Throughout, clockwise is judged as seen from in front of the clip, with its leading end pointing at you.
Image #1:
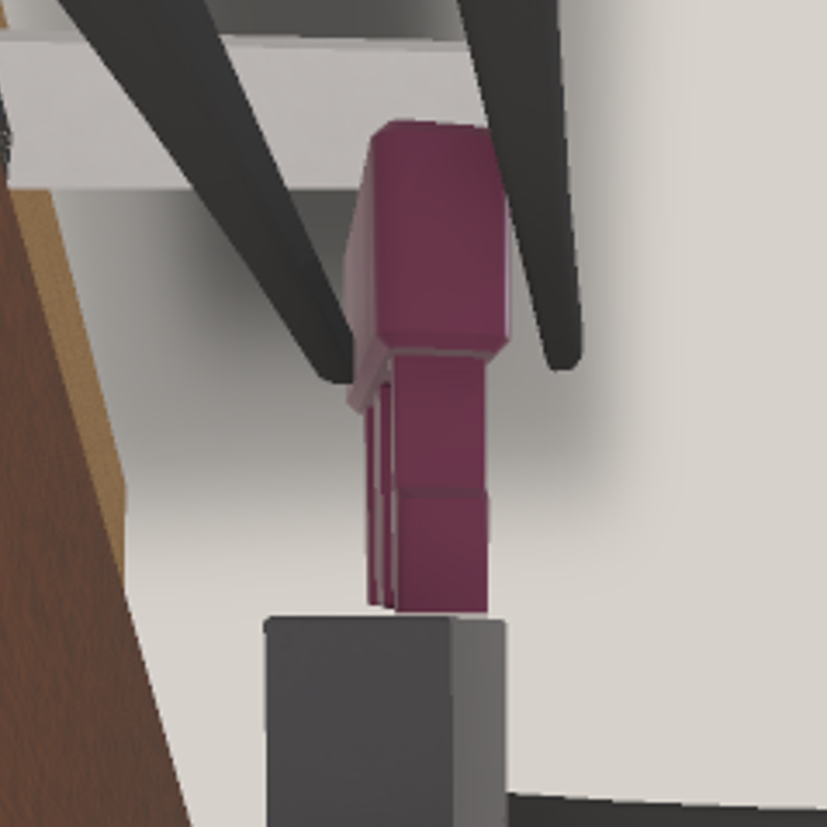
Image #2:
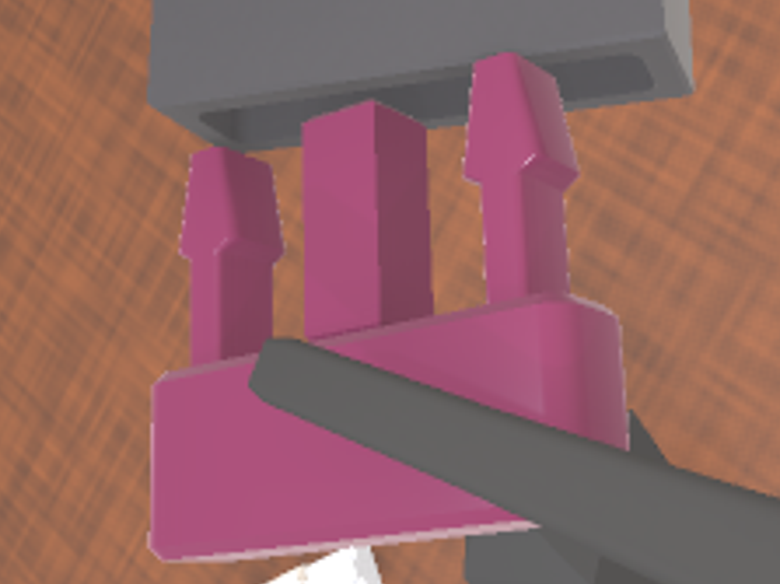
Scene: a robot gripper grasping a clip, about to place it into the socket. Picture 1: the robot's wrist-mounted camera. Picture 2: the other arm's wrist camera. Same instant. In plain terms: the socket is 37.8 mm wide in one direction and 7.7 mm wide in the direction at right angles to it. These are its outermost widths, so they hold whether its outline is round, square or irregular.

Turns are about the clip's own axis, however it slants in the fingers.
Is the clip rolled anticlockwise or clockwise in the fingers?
Clockwise
